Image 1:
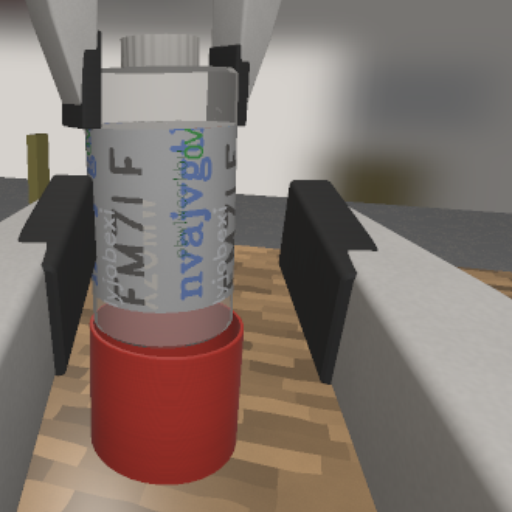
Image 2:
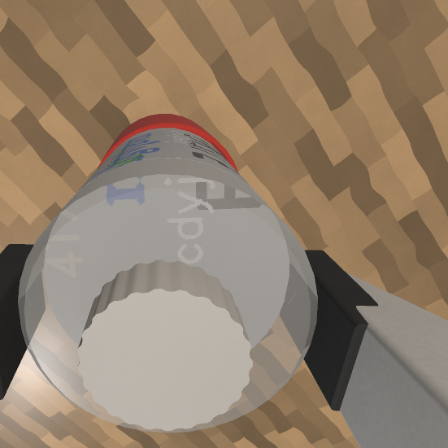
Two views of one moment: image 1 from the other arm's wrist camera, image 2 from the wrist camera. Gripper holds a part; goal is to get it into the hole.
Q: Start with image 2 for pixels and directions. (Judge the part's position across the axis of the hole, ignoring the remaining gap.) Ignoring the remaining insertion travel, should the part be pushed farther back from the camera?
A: Yes.

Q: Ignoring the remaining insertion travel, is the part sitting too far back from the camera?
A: No.

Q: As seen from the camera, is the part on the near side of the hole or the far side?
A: near

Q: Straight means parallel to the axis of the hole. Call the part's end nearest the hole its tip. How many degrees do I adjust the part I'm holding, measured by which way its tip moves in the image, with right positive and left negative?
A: -2°
